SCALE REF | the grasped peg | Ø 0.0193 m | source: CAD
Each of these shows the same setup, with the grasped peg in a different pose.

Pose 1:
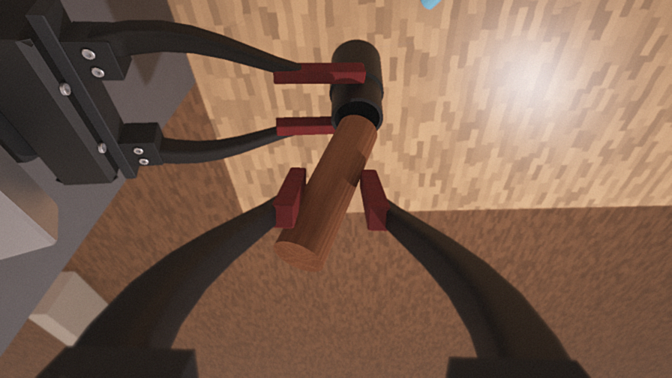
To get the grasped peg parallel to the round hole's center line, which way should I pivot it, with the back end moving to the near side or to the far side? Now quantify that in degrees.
2° to the far side

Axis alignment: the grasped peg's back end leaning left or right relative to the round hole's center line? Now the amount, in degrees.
18° left

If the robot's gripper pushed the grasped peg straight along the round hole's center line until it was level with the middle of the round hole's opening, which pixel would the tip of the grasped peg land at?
(357, 115)

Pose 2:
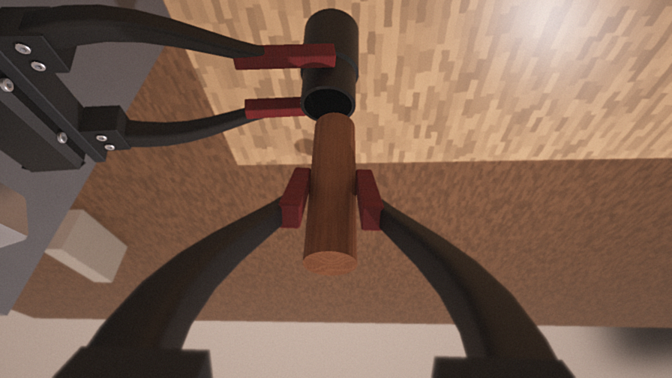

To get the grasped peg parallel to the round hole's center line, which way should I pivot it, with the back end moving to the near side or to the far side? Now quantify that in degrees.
11° to the far side

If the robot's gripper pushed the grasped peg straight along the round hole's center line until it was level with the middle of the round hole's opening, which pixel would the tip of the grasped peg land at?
(335, 114)

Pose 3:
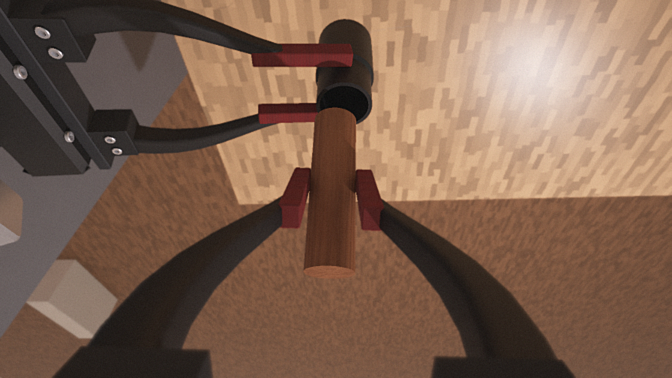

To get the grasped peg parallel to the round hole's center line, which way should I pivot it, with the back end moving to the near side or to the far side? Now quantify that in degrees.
9° to the near side

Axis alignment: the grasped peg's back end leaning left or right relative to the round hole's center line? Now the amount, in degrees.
0°

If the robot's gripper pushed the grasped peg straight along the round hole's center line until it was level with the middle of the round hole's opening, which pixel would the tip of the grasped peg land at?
(335, 112)

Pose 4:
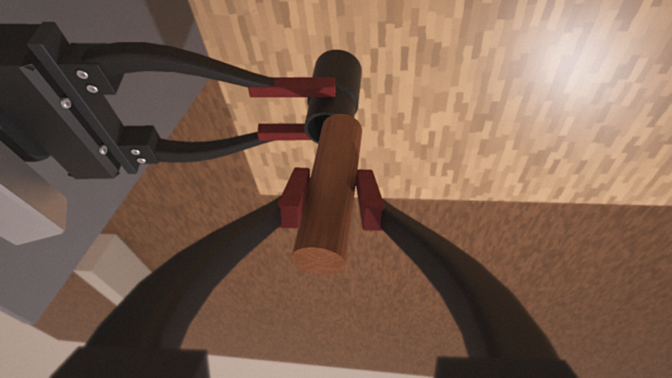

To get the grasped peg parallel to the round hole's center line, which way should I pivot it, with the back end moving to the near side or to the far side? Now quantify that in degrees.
6° to the far side

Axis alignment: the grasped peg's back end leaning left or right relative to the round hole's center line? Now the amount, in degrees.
2° left

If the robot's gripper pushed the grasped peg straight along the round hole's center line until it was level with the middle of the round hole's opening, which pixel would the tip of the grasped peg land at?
(344, 111)

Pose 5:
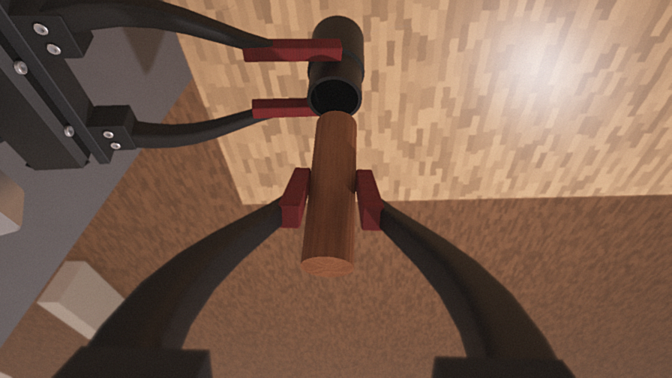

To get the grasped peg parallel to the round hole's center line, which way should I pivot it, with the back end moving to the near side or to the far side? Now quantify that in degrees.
2° to the near side

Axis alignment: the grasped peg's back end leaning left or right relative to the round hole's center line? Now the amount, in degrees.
1° left

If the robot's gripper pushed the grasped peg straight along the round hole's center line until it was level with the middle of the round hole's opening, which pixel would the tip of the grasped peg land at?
(337, 111)

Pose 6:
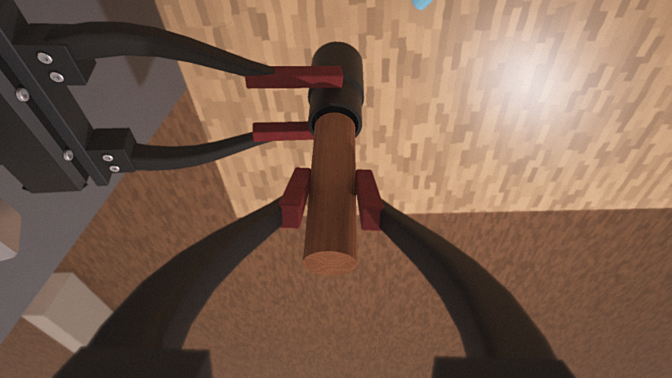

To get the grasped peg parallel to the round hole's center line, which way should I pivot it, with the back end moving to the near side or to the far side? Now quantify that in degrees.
0°

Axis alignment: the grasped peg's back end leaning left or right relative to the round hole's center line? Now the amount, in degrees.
0°

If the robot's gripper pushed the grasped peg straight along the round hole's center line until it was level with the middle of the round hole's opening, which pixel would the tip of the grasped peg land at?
(335, 125)
